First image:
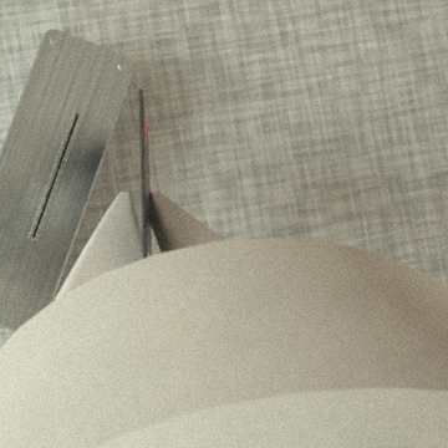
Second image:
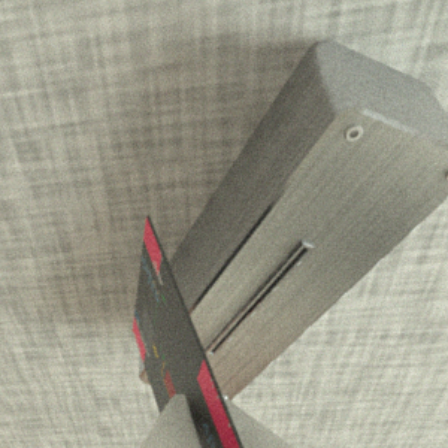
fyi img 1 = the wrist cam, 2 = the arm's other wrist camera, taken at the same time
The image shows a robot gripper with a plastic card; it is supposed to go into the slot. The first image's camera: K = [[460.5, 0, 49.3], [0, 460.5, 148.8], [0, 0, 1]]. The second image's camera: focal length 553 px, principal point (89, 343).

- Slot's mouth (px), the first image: (56, 174)
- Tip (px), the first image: (149, 208)
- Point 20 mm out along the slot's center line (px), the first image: (60, 175)
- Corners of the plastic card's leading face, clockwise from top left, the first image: (146, 146), (149, 146), (152, 272), (150, 272)
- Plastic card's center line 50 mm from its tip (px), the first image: (147, 205)
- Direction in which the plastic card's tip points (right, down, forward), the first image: [0.23, 0.14, 0.96]
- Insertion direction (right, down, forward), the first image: [-0.06, 0.04, 1.00]
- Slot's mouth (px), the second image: (253, 307)
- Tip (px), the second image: (139, 280)
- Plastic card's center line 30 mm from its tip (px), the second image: (169, 362)
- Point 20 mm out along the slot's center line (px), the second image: (261, 355)
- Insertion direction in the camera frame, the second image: [0.06, -0.78, 0.63]
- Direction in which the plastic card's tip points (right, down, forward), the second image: [-0.23, -0.82, 0.53]
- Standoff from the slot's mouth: 4.0 mm
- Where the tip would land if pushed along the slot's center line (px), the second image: (139, 271)
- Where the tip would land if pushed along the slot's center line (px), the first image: (147, 207)
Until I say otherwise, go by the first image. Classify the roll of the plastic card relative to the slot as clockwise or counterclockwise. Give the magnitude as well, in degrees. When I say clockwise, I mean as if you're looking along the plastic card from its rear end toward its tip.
Counterclockwise, 20.2°
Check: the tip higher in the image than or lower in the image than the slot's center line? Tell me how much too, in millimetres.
Lower, 13.7 mm
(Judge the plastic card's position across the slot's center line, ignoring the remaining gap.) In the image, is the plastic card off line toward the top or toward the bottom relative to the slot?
Toward the bottom
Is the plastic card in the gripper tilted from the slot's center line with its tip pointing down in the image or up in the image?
Down
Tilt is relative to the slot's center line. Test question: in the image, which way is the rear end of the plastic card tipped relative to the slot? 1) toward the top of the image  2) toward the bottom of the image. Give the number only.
1
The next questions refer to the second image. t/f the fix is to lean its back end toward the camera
true
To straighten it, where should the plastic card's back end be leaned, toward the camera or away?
It should be leaned toward the camera.
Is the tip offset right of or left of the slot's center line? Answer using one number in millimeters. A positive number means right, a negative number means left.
-34.6
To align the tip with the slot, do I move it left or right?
Right
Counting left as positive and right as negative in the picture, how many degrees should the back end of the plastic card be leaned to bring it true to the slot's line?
15.0°
